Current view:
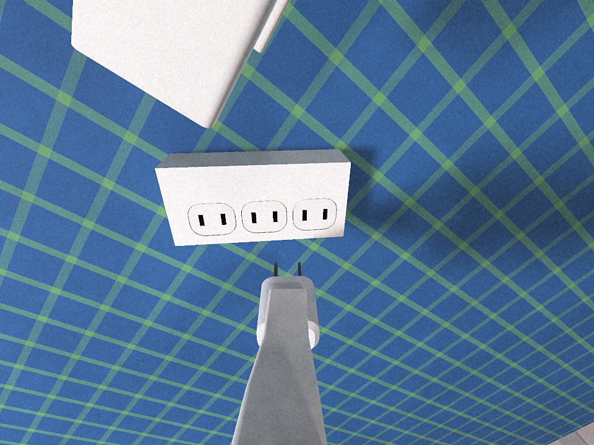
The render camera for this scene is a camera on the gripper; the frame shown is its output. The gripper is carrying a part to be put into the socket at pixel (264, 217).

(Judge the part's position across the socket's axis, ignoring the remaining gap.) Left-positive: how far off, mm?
-11 mm
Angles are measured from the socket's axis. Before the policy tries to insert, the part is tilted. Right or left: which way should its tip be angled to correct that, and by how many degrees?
Left, 4 degrees
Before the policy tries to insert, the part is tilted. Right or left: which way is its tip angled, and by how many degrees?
Right, 4 degrees
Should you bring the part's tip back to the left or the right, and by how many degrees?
The left, 4°
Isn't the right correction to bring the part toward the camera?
Yes
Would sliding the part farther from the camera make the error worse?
Yes
